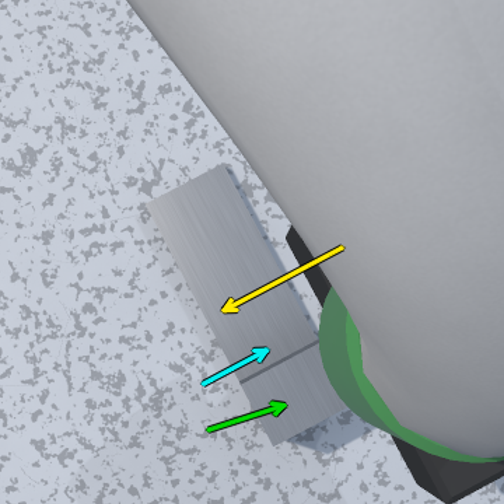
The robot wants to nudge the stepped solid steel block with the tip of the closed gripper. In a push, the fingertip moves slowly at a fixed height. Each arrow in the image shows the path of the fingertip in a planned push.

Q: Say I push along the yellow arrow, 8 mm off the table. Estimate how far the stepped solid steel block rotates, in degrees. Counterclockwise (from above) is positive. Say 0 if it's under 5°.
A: 37
